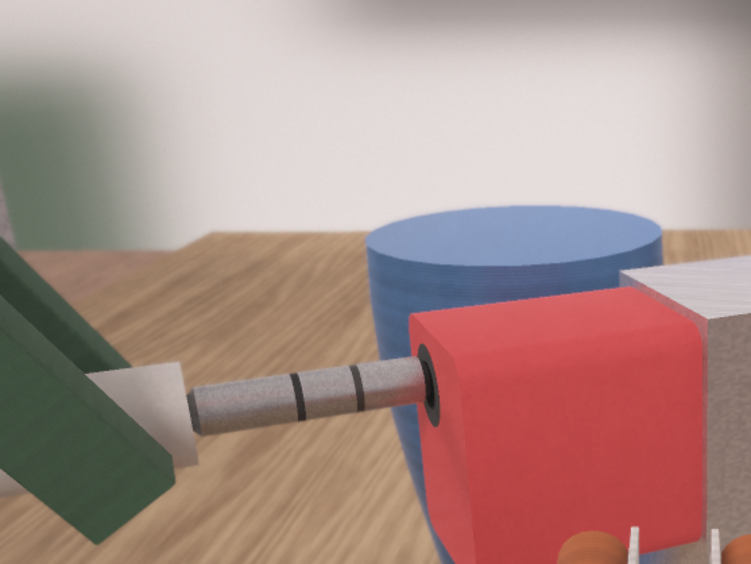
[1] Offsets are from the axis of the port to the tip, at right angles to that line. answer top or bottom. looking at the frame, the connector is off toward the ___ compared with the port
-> top

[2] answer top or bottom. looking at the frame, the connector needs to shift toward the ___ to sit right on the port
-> bottom
